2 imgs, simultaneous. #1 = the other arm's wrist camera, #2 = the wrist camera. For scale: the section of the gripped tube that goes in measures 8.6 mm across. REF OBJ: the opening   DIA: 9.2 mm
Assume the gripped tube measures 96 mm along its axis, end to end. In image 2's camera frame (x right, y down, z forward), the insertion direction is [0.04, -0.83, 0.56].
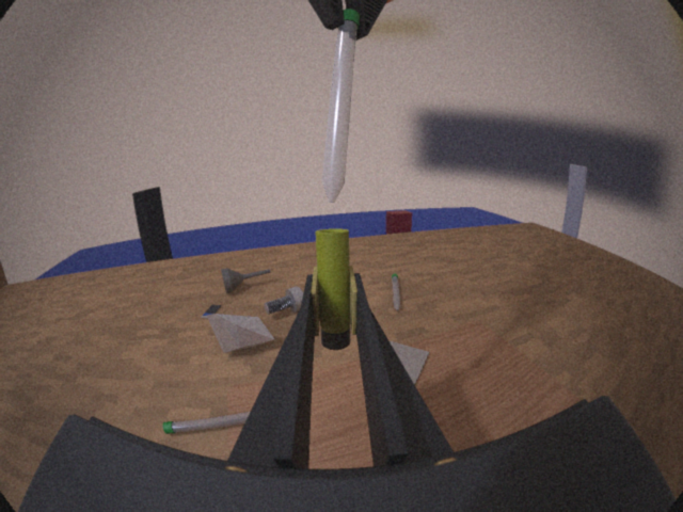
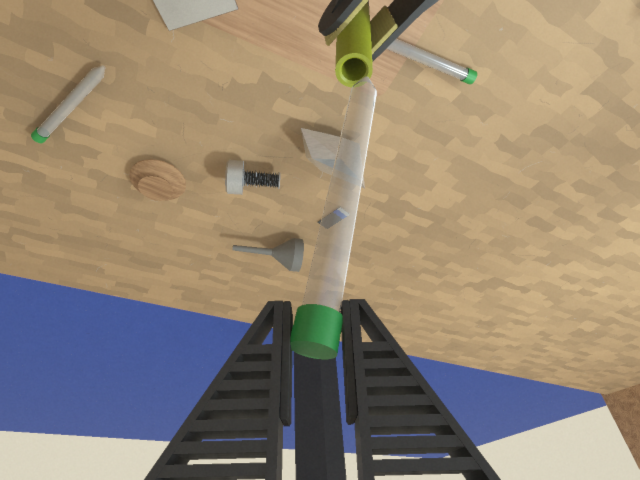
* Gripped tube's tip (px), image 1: (331, 202)
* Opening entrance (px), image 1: (332, 230)
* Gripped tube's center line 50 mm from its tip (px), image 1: (341, 87)
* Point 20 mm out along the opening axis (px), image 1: (330, 182)
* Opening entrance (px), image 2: (353, 70)
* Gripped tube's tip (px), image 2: (366, 79)
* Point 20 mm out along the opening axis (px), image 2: (354, 105)
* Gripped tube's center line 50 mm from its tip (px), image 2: (345, 187)
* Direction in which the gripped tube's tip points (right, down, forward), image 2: [0.18, -0.81, 0.55]
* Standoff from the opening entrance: 11.8 mm
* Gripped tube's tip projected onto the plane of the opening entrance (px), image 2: (365, 59)
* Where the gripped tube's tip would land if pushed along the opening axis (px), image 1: (332, 232)

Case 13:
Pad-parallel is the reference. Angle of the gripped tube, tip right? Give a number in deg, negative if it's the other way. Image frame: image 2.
+12

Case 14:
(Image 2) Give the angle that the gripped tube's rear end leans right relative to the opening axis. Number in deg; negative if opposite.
-8

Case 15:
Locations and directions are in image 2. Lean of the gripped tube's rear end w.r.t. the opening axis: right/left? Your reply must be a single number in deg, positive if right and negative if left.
-8

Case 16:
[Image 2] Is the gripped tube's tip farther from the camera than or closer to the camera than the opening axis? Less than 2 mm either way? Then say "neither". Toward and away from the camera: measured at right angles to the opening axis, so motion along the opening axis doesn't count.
Closer

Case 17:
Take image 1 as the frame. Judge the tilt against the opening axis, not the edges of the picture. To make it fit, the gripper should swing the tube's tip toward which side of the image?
Right
